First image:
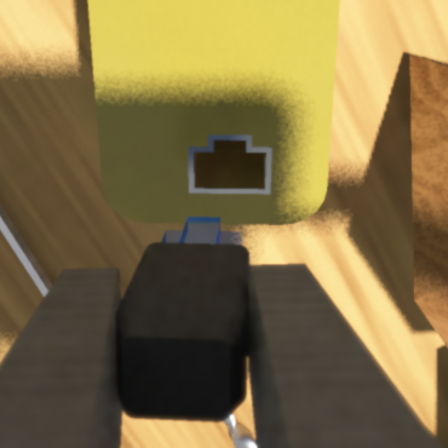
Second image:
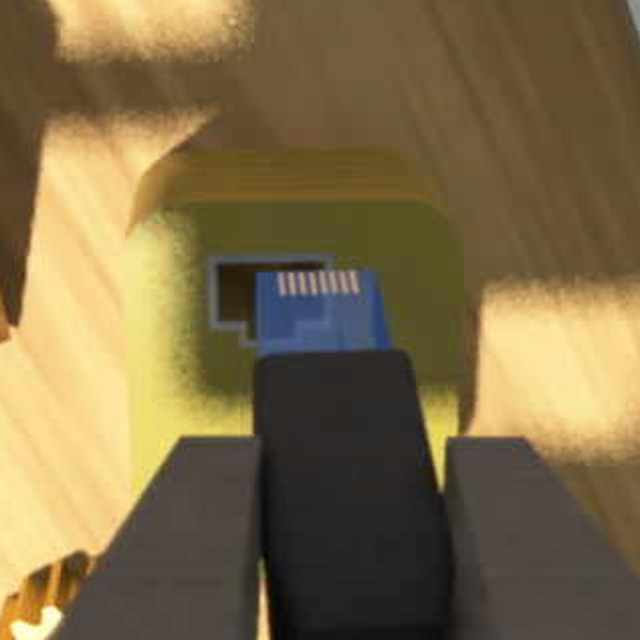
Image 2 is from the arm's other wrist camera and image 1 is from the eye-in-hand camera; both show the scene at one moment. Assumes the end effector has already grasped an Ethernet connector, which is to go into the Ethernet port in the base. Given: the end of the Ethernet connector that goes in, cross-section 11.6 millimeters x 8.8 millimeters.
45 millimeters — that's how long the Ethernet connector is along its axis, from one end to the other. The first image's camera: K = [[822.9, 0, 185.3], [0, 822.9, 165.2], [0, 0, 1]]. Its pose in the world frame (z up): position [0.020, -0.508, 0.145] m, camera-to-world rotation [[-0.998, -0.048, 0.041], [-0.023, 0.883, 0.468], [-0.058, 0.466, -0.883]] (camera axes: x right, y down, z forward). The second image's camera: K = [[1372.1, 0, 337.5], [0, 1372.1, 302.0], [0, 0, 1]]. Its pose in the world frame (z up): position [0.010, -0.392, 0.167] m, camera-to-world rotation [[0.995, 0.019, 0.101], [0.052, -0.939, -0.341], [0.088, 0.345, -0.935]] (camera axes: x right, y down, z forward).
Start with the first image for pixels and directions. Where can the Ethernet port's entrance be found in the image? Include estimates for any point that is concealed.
(229, 170)

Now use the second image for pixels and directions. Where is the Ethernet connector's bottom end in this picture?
(314, 296)

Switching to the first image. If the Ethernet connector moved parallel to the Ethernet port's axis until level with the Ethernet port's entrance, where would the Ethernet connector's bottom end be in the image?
(207, 197)

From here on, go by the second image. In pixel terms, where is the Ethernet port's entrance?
(270, 291)

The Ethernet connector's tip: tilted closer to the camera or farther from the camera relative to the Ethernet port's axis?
closer

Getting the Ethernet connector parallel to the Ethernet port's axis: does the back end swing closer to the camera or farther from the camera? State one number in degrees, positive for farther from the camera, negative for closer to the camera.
-17

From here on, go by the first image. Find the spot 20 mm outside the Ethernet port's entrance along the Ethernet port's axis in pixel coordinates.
(228, 235)

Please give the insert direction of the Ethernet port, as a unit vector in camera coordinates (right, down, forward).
[0.06, -0.47, 0.88]

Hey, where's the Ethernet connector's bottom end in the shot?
(204, 251)

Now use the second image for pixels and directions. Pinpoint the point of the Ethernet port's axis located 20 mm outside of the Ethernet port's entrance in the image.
(279, 361)

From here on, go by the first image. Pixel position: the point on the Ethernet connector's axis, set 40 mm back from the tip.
(180, 359)

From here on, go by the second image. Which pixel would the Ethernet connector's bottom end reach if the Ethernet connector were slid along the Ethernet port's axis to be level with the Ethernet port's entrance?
(304, 245)

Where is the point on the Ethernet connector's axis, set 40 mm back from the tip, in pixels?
(362, 613)

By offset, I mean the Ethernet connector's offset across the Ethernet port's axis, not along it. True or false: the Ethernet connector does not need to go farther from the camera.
False

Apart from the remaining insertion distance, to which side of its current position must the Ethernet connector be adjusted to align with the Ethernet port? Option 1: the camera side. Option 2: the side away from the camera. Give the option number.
2

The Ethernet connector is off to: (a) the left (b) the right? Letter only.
b
